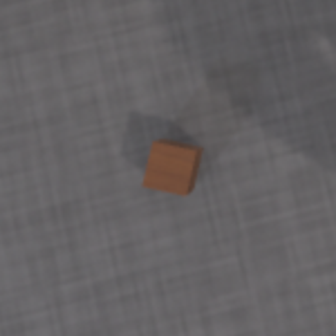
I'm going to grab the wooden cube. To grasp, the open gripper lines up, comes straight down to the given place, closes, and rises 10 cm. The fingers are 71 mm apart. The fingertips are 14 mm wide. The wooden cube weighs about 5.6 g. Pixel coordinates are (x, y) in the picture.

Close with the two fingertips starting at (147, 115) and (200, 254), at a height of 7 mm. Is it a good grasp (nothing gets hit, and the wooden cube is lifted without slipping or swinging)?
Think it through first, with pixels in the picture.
Way in: clear.
The fingers overlap it by 14 mm from their tips.
Width at the pads: 27 mm
Once gripped, the pads press on it about 5° from head-on.
Weight: about 5.6 g
Center of mass: (173, 166), 4 mm horizontally from the middle of where it's gripped
The pads can hold that.
Answer: Yes.
